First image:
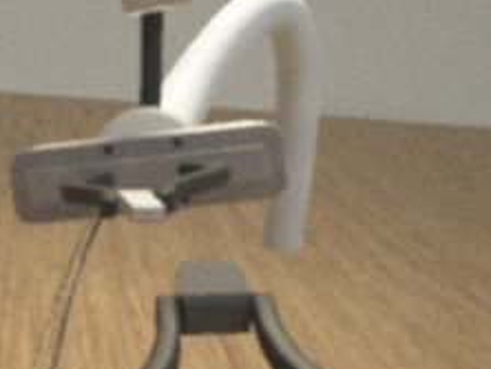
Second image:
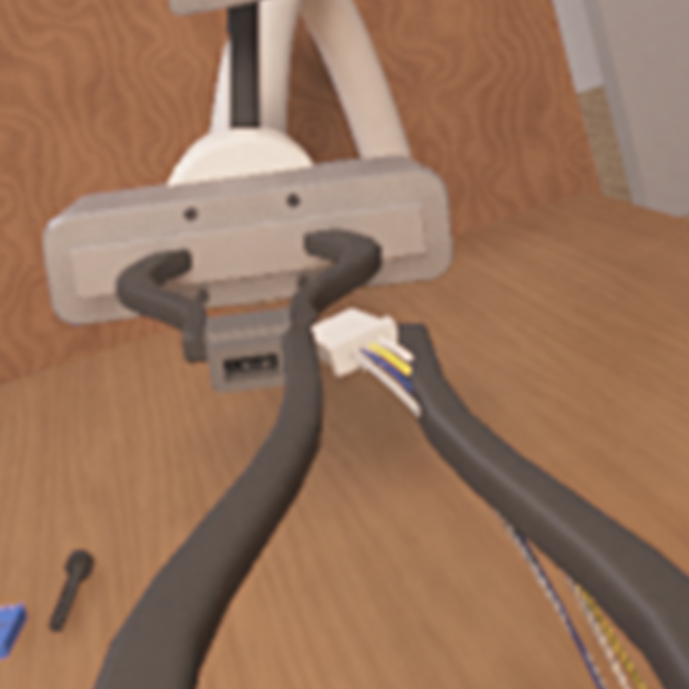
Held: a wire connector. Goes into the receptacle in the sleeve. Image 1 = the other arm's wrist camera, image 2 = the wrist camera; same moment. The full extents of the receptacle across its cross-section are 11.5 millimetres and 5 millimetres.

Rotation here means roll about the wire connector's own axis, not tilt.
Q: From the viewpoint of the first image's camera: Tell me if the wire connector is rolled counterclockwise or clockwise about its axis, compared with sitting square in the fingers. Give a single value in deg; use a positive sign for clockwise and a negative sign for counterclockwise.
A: 16

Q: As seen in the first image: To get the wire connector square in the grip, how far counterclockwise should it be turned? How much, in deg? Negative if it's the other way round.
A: 16

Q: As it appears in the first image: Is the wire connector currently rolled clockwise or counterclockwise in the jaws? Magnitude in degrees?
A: 16° clockwise
